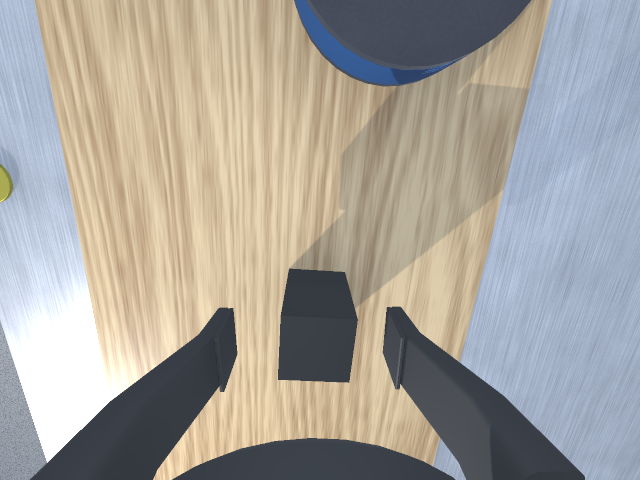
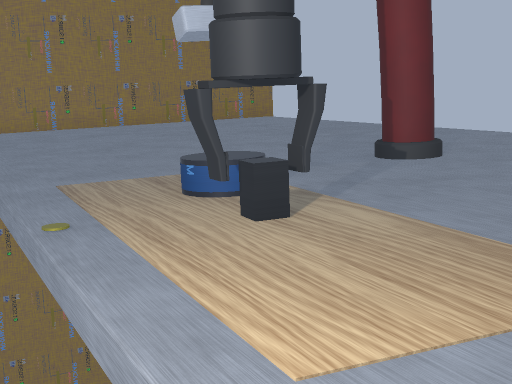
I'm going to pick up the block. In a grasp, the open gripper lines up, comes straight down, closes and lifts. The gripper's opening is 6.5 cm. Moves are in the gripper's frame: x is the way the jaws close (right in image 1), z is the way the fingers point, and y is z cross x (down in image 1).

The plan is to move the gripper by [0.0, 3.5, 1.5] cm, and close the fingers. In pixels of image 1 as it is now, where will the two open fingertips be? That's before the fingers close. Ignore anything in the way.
[247, 372] and [372, 370]

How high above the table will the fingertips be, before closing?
1.9 cm

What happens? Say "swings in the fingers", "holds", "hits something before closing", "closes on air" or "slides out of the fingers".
closes on air

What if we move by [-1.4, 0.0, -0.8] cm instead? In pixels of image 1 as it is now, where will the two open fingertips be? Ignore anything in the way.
[195, 343] and [354, 341]

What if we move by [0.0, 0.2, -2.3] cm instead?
[220, 375] and [398, 372]

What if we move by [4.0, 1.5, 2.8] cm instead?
[324, 323] and [442, 322]

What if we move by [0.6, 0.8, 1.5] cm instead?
[256, 327] and [387, 326]
